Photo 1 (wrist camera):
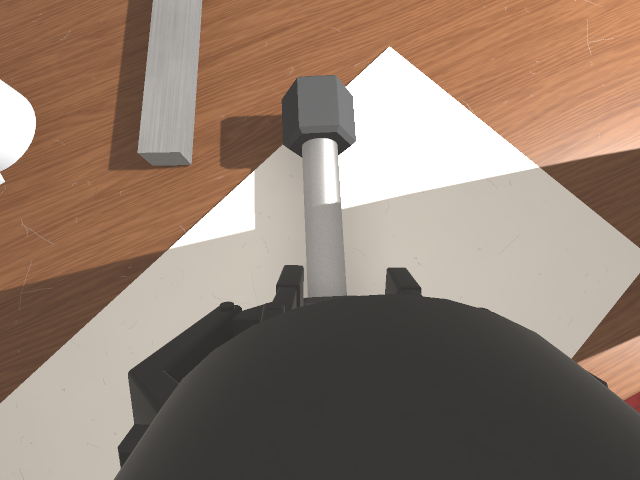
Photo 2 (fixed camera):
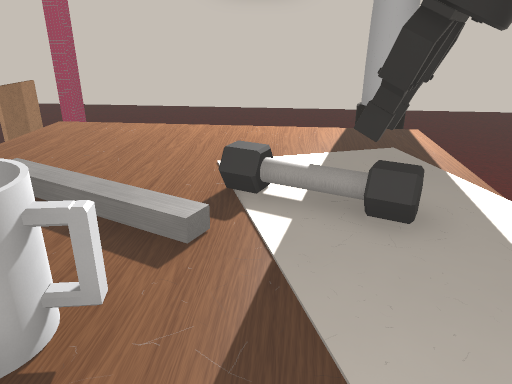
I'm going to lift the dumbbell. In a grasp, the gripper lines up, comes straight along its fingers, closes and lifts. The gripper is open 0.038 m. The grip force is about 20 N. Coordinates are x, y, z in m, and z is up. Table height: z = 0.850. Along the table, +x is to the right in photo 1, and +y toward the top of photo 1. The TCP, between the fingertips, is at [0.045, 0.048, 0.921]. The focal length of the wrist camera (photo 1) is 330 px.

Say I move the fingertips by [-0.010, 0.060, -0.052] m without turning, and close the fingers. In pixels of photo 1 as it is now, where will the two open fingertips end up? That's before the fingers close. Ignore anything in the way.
[294, 200] and [352, 202]

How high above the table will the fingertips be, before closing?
0.018 m

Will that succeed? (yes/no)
yes
